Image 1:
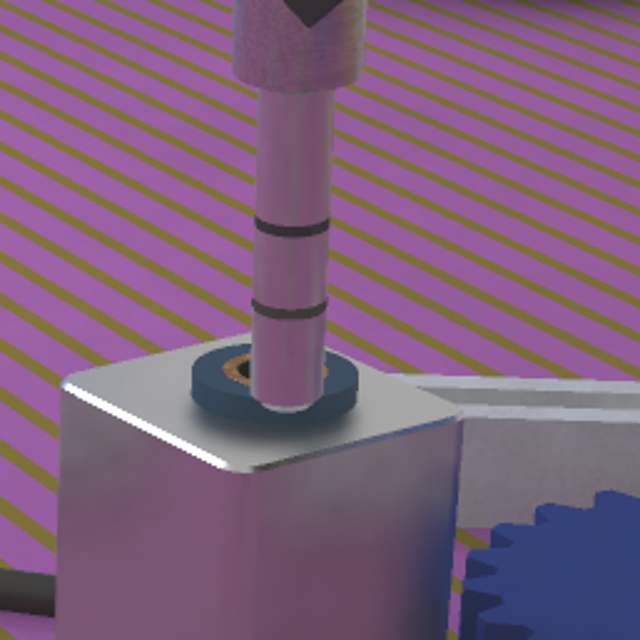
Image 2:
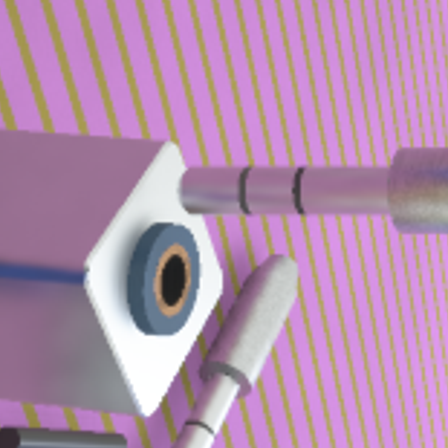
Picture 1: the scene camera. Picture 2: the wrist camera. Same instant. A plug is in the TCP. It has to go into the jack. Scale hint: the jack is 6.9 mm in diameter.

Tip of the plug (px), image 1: [285, 401]
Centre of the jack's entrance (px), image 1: [275, 370]
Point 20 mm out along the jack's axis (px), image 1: [286, 156]
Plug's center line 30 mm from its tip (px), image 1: [297, 70]
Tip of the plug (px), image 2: [185, 190]
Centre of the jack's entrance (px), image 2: [173, 280]
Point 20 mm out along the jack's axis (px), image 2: [313, 294]
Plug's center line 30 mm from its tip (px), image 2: [402, 190]
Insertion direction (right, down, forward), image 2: [-0.96, -0.07, 0.26]
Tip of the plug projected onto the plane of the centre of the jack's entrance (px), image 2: [174, 189]
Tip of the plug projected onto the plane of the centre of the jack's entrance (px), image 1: [285, 417]
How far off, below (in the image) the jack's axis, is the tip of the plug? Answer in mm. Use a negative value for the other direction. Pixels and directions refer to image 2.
-11.9
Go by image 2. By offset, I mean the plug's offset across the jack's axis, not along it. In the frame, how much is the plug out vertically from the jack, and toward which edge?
11.9 mm, toward the top edge
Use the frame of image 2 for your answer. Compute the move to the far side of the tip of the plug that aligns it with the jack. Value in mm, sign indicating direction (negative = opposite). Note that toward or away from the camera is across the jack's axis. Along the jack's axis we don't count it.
2.0
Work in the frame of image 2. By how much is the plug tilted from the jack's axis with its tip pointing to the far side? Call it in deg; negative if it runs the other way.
-1
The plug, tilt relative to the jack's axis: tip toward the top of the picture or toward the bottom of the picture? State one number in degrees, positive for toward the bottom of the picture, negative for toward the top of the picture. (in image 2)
4
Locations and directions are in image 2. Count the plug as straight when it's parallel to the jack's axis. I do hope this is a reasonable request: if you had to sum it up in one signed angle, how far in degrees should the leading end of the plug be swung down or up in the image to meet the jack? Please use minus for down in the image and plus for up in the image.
+4°
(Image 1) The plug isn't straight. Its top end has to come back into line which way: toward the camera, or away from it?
away
